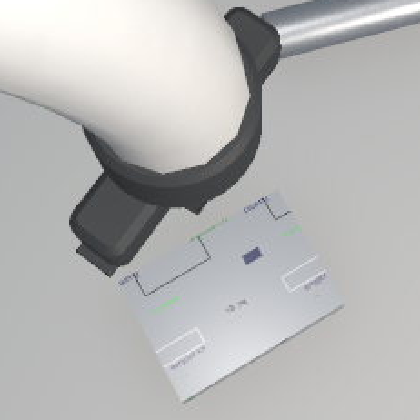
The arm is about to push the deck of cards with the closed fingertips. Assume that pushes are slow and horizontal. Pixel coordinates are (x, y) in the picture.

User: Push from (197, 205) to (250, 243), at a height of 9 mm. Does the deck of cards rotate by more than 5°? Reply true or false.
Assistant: true
